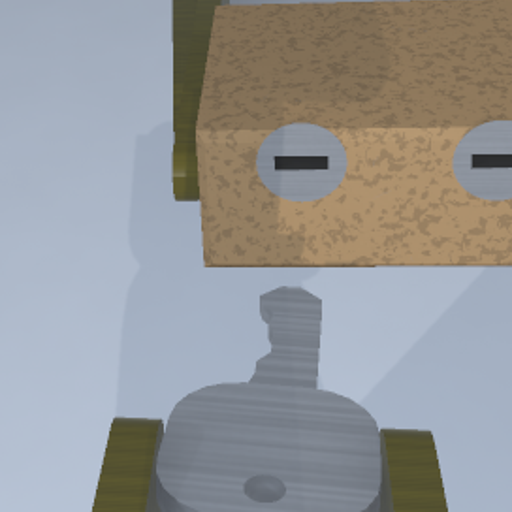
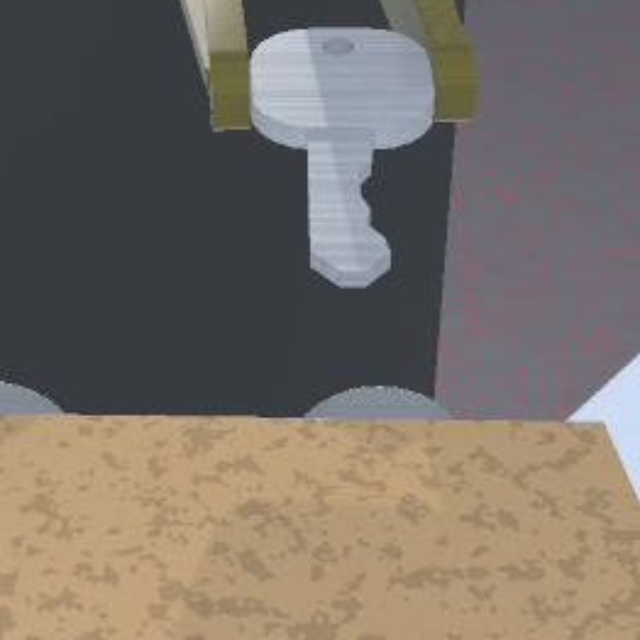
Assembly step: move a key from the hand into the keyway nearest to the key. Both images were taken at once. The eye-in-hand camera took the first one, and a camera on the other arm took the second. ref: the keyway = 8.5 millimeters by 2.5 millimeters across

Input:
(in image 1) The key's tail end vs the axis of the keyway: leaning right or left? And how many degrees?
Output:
Left, 3.8°
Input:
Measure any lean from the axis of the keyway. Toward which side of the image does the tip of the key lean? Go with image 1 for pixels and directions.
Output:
Right
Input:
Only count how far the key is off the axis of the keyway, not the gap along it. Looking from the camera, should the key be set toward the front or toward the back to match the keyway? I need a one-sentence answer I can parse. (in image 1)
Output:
It should be set toward the front.
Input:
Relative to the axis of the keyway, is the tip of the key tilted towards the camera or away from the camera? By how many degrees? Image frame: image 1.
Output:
Away, 9.1°
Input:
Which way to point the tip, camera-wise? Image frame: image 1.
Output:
Toward the camera.
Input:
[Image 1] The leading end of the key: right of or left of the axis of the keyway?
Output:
Left
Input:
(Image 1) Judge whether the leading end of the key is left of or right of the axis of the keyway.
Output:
Left
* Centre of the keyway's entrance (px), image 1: (301, 163)
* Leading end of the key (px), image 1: (291, 294)
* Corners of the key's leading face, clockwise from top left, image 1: (282, 286), (300, 287), (300, 302), (281, 301)
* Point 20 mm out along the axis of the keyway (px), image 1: (304, 234)
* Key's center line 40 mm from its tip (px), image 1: (265, 493)
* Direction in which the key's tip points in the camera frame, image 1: [0.15, -0.26, 0.95]
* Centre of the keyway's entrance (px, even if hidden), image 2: (375, 460)
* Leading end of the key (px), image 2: (352, 279)
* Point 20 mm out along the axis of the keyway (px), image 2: (346, 315)
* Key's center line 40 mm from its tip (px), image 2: (338, 63)
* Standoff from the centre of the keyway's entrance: 30.2 mm
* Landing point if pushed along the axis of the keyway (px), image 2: (398, 486)
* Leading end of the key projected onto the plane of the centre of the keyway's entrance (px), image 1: (289, 177)
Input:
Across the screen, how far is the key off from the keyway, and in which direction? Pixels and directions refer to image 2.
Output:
1.3 mm to the right
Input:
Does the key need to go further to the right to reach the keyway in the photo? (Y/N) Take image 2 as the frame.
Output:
N
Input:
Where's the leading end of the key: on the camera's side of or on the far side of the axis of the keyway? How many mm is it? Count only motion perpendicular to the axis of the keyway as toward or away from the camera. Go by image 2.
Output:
Far side, 3.0 mm
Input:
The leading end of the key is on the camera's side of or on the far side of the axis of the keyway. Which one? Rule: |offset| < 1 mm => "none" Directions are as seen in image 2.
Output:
Far side
